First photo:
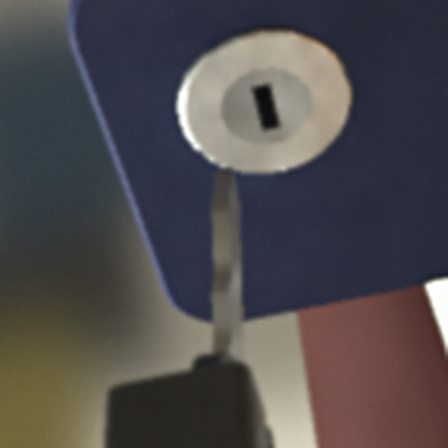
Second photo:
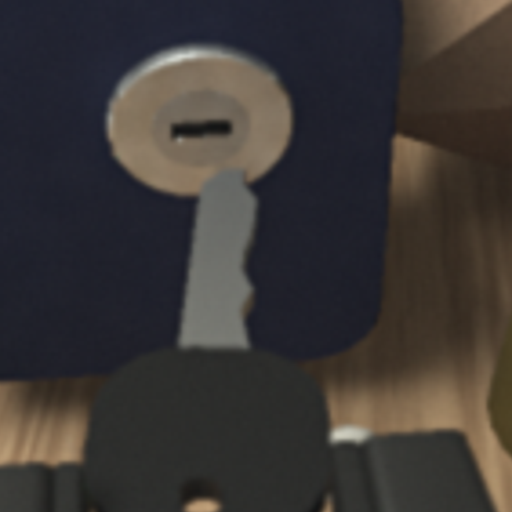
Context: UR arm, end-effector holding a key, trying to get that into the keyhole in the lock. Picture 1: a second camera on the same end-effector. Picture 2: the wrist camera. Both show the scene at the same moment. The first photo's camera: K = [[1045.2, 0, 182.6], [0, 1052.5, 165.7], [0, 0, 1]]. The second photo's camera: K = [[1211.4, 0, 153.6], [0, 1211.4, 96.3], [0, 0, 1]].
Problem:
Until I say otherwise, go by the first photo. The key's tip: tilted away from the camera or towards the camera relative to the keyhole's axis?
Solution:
Towards
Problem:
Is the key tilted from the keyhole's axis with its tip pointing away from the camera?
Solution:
No
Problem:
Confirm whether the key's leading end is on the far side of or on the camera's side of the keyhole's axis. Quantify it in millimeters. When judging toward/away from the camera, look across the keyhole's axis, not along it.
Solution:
Camera's side, 2.6 mm
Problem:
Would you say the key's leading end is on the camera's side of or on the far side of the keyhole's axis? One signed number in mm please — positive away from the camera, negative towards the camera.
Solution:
-2.6
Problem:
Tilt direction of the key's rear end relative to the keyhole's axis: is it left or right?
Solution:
Left
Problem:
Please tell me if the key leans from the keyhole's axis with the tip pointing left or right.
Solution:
Right
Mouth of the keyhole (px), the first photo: [266, 107]
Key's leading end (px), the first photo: [224, 174]
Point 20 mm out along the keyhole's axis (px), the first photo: [281, 194]
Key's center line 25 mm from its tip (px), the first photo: [226, 334]
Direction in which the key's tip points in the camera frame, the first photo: [0.02, -0.74, 0.67]
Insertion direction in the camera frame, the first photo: [-0.04, -0.62, 0.78]
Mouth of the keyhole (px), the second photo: [201, 129]
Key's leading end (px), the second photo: [235, 175]
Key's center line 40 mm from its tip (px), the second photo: [209, 432]
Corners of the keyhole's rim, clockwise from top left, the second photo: [170, 123], [231, 118], [231, 134], [171, 139]
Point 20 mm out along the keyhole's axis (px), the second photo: [212, 233]
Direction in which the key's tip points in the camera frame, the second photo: [0.12, -0.55, 0.83]
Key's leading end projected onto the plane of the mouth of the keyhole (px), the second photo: [223, 88]
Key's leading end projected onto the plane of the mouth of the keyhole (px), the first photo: [216, 100]
